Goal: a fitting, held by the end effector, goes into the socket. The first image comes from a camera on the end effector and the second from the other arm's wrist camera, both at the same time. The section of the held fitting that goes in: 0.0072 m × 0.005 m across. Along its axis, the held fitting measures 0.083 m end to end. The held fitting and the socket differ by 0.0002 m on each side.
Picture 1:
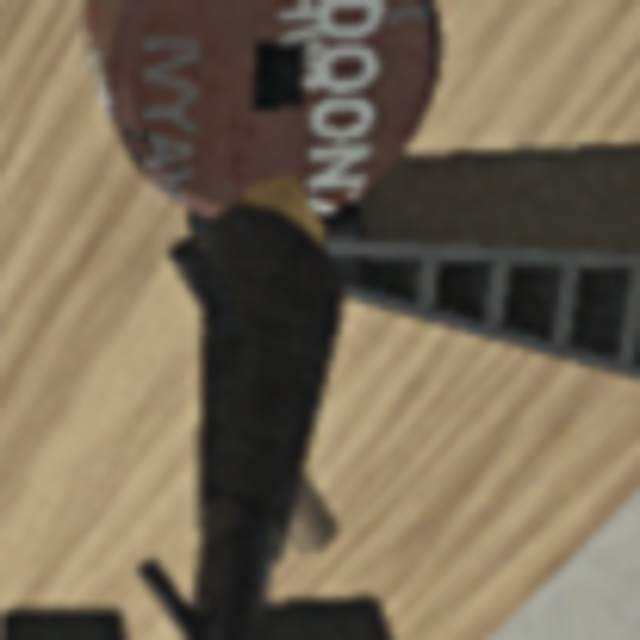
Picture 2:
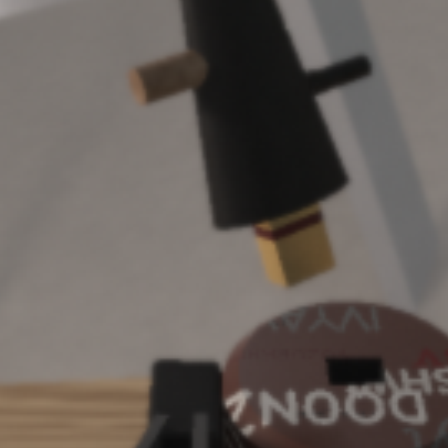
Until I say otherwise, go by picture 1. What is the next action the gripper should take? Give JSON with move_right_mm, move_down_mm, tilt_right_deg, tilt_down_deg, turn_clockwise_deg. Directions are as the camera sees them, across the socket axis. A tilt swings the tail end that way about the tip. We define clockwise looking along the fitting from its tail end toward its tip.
{"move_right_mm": 2.8, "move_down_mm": -7.4, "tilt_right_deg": 18, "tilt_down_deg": -16, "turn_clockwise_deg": 28}
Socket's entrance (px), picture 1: [279, 75]
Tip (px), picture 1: [284, 206]
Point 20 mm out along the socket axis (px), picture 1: [335, 158]
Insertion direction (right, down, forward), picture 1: [-0.17, -0.33, 0.93]
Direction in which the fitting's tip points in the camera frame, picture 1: [0.16, -0.58, 0.80]
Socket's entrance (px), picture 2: [355, 370]
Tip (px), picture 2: [302, 274]
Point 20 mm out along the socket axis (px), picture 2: [369, 247]
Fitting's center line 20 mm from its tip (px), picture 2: [260, 122]
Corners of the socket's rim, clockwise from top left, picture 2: [325, 357], [382, 357], [387, 384], [328, 384]
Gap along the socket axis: 14 mm
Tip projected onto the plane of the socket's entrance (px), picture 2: [296, 358]
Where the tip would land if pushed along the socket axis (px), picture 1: [249, 146]

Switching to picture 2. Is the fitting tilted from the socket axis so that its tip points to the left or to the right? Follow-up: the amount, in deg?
19 degrees right
